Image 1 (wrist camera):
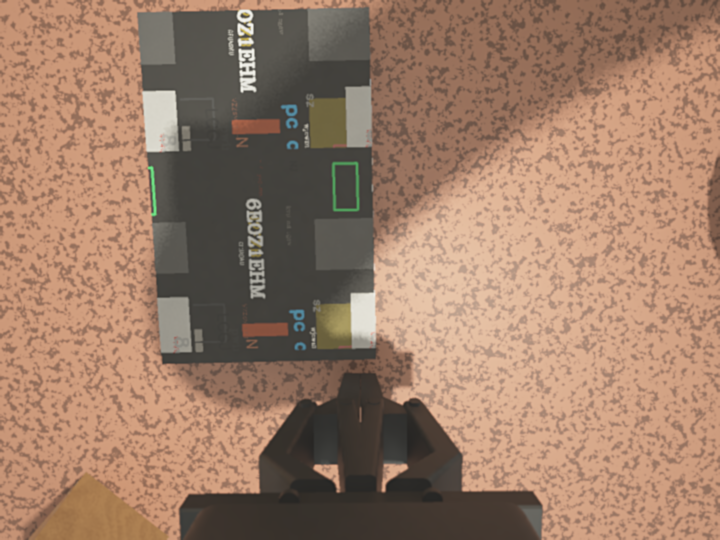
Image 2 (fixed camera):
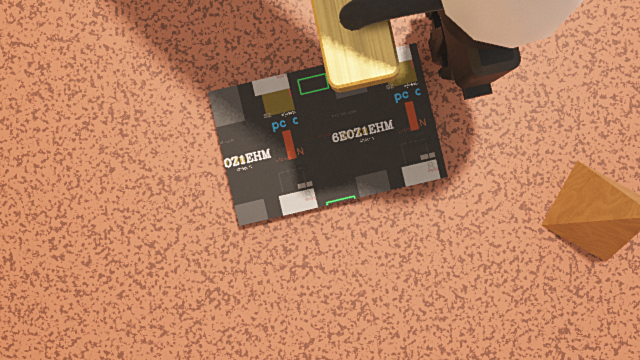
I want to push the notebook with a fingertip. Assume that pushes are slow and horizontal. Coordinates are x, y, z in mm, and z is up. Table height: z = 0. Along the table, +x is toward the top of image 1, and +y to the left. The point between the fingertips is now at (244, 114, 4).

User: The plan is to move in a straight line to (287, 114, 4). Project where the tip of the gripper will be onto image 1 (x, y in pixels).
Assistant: (359, 304)

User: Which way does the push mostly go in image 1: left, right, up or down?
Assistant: up

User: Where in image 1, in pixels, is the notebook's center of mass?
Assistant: (265, 195)

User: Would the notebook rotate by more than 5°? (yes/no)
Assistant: yes

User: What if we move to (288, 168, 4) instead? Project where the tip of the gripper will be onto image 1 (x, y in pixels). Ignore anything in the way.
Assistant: (243, 302)

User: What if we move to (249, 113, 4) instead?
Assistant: (362, 382)

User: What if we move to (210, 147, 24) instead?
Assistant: (281, 491)

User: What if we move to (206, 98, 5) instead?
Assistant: (391, 470)
